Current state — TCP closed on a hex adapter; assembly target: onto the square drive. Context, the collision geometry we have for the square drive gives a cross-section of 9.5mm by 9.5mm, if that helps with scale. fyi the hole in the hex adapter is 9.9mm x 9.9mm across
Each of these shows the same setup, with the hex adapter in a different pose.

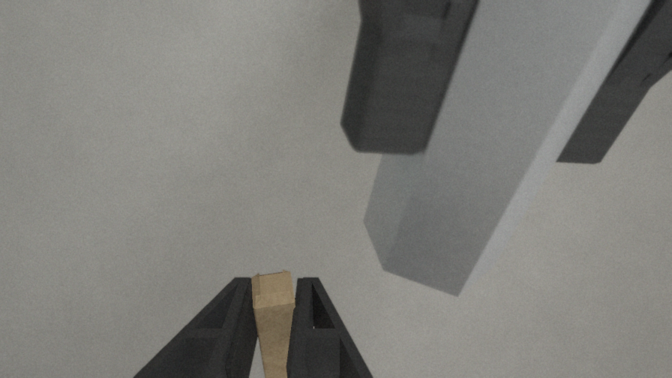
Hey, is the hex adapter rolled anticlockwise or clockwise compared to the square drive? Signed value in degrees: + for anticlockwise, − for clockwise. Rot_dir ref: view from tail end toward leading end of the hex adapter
0
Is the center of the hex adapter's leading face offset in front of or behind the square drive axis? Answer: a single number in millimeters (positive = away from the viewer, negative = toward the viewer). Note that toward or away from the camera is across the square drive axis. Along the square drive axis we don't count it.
-12.8
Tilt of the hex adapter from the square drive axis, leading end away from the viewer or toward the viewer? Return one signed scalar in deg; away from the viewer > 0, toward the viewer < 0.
-3
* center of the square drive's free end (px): (272, 283)

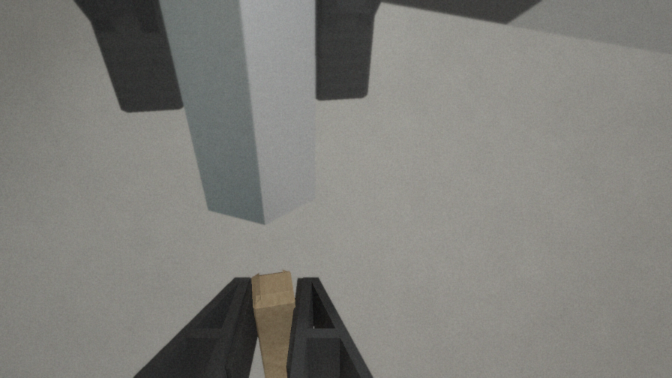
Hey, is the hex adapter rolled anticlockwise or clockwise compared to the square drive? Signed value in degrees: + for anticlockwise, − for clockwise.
0
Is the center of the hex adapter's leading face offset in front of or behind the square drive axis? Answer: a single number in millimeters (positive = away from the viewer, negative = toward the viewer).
0.0
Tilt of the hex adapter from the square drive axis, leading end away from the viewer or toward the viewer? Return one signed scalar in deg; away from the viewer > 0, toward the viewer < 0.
1
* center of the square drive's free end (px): (272, 283)

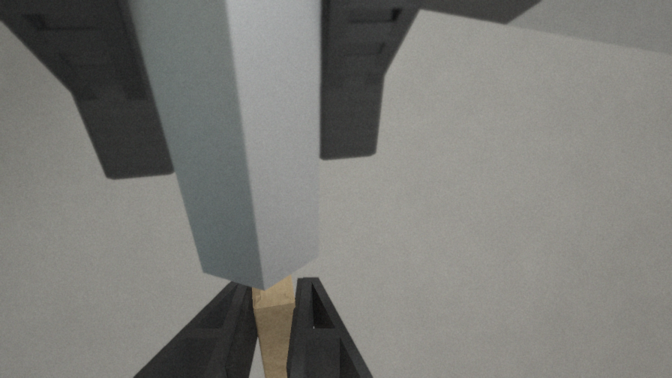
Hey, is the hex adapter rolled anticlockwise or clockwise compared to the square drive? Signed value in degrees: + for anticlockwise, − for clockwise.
0
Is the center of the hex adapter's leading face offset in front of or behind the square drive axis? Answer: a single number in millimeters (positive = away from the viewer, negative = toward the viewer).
-9.7
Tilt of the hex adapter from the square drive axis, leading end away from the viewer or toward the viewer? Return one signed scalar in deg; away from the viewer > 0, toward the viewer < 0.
0
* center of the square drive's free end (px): (272, 283)
